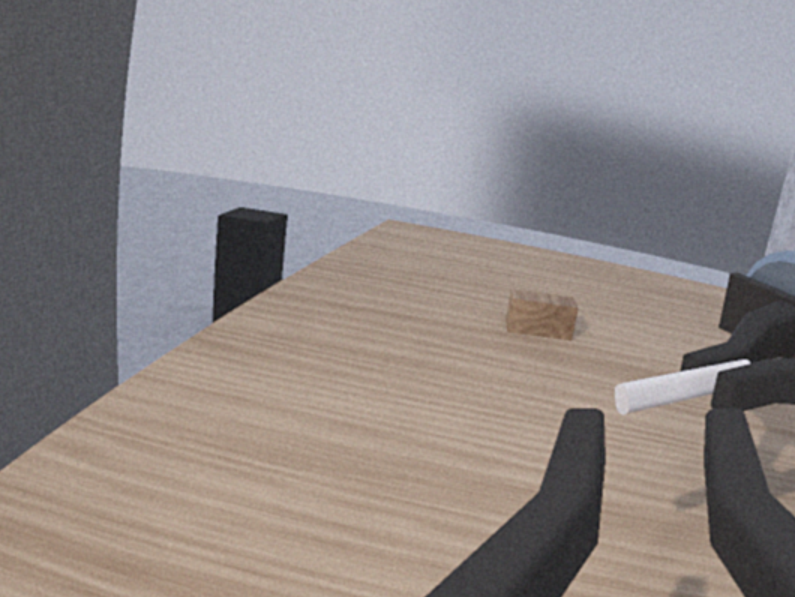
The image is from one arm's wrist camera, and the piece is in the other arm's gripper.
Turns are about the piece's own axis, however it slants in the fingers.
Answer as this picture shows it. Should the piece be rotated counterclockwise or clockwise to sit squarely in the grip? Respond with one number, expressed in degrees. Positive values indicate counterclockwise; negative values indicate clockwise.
-24
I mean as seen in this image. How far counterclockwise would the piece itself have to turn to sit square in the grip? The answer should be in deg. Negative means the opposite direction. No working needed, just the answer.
-24
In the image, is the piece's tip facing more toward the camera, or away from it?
Toward
